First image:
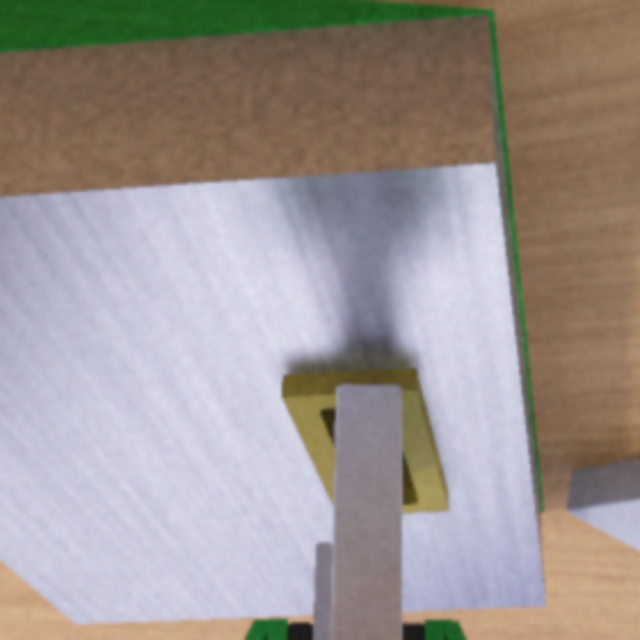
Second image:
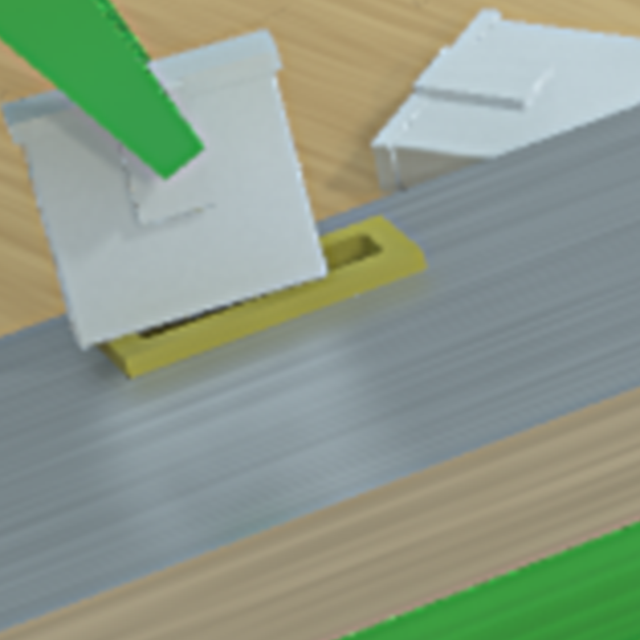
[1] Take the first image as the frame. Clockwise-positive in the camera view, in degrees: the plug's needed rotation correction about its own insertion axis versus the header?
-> -10°
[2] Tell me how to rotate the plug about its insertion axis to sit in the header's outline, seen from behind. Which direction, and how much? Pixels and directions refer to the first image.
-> Counterclockwise, 10 degrees
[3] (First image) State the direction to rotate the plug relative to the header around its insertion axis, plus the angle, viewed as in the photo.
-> counterclockwise, 10°
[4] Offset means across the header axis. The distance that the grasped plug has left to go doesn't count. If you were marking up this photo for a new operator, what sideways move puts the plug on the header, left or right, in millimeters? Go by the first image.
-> Right, 0.7 mm
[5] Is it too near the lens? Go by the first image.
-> Yes
